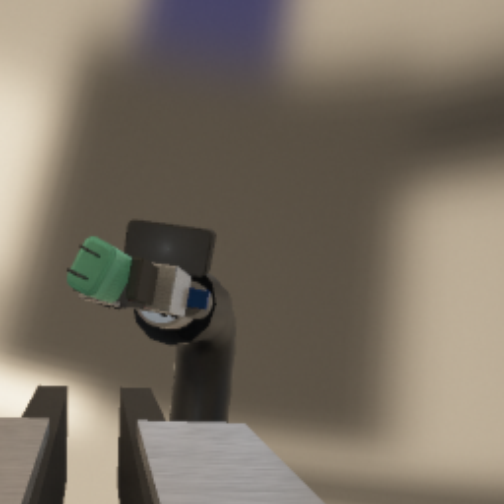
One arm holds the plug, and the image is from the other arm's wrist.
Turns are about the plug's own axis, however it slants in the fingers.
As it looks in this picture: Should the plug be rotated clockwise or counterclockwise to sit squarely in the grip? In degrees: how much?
20 degrees counterclockwise
